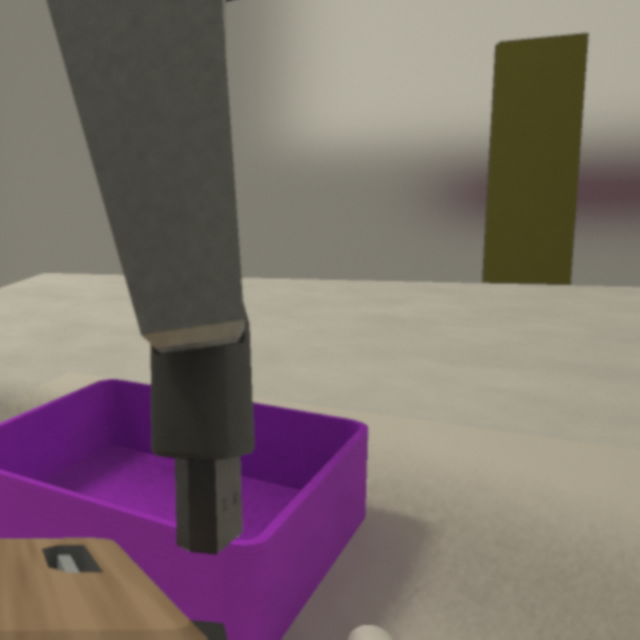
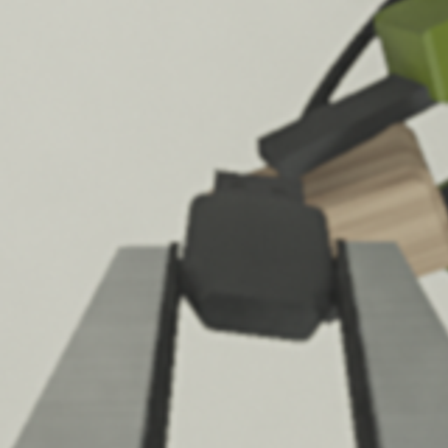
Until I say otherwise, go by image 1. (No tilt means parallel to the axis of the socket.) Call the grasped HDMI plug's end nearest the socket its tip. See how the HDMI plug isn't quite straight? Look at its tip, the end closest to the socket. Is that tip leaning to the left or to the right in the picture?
Left
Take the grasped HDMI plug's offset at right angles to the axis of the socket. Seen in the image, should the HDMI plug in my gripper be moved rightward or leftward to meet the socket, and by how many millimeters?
Leftward, 14.5 mm
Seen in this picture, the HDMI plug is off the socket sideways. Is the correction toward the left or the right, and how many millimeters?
Toward the left, 14.5 mm
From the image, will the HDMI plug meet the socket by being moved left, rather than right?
Yes
